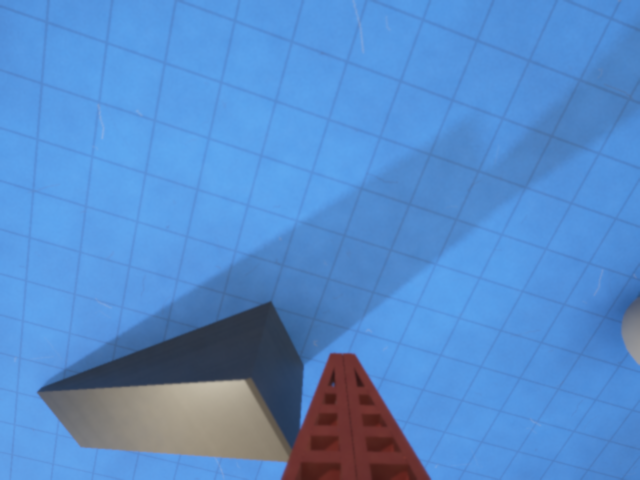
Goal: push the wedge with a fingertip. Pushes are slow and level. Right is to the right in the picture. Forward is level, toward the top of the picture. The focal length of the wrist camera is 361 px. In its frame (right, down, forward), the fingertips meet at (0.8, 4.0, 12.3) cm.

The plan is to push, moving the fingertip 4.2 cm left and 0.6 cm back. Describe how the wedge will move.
It slides, and turns counterclockwise by about 10° (seen from above).

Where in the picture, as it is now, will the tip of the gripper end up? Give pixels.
(219, 372)

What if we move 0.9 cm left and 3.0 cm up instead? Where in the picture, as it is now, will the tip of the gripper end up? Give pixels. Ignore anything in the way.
(315, 430)

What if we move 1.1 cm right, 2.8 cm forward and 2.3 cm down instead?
(369, 258)
